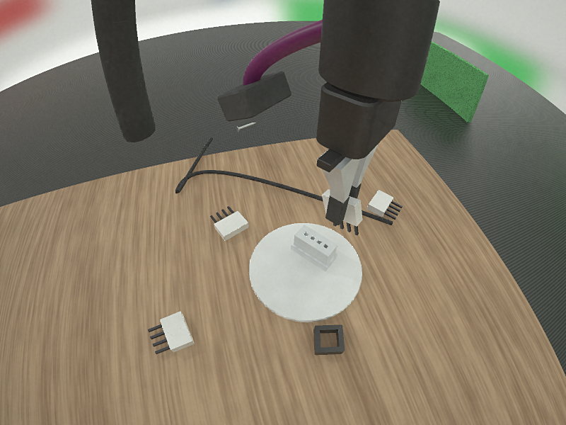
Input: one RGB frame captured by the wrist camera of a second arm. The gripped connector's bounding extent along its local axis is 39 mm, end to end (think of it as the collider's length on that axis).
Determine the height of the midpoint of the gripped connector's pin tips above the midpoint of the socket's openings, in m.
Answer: 0.029 m
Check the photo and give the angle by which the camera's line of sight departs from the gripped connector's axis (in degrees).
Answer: 44.3°
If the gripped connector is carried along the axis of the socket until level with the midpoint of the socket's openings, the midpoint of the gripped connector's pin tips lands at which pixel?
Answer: (340, 247)
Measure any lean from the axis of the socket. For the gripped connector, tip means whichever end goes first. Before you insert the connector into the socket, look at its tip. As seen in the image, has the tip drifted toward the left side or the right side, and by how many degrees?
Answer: The right side, 16.9 degrees
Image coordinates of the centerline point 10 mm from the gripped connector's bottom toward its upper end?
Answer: (344, 221)
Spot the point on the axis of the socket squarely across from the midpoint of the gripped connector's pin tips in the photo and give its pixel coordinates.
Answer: (319, 221)
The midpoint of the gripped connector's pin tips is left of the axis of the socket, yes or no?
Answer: No
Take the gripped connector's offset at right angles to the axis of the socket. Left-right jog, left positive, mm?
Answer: 26 mm
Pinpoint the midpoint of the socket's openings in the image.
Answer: (316, 239)
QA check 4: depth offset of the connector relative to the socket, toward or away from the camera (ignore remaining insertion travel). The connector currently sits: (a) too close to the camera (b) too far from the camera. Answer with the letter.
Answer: a
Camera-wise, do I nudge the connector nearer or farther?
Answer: farther
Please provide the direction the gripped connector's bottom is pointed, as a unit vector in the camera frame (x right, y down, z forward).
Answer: [0.25, 0.74, 0.63]
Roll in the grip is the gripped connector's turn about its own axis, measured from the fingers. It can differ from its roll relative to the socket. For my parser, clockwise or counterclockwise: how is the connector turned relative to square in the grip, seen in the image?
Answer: clockwise
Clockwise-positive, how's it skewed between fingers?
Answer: +4.2°
